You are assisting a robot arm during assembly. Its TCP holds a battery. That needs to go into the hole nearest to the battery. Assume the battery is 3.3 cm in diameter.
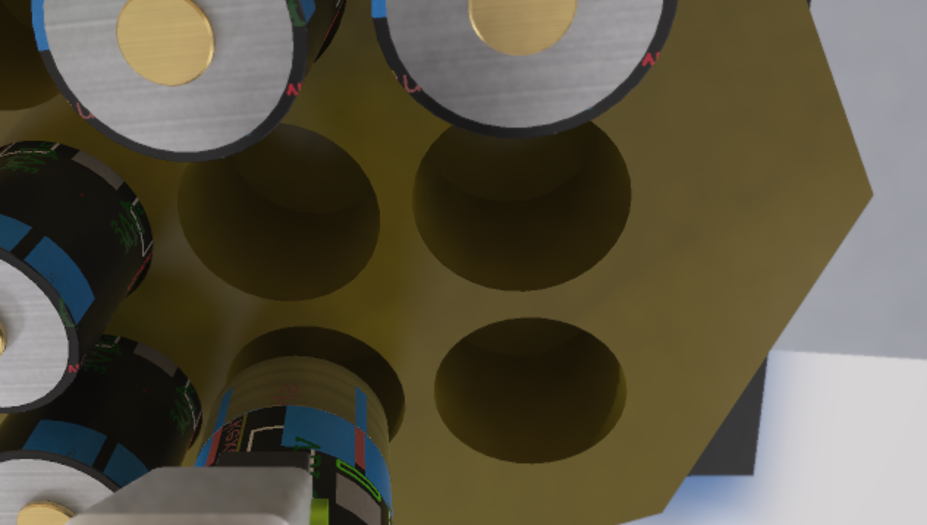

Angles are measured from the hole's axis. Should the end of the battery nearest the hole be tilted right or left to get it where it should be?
right
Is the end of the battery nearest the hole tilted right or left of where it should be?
left
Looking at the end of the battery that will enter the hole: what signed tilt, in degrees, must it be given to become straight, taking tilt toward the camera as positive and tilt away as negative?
9°
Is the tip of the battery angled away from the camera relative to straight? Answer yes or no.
yes
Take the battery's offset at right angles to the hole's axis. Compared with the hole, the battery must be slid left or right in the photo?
Right
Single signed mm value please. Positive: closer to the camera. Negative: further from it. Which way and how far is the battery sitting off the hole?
-0.6
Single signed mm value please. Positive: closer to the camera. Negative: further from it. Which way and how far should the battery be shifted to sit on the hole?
0.6
